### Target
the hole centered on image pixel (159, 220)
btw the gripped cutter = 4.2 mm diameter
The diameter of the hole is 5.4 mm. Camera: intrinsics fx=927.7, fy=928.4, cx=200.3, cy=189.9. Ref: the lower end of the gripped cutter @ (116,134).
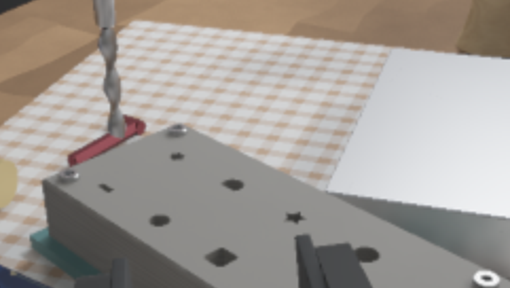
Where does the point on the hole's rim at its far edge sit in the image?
(158,214)
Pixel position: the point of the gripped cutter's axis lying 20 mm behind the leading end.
(109,59)
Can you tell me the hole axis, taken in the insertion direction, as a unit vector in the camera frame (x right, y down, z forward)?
[0.04, 0.86, 0.50]
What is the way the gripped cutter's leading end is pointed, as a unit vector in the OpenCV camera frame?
[0.02, 0.74, 0.67]
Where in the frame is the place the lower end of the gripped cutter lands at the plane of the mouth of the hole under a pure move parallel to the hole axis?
(126,236)
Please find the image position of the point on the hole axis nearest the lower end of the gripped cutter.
(152,119)
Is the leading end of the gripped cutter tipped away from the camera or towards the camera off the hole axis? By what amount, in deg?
12° away
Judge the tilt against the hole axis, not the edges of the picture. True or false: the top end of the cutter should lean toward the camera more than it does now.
False
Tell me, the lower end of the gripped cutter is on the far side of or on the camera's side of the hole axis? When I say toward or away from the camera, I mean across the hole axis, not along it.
Camera's side
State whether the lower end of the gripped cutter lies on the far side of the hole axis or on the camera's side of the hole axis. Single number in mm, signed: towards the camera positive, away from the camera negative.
6.0
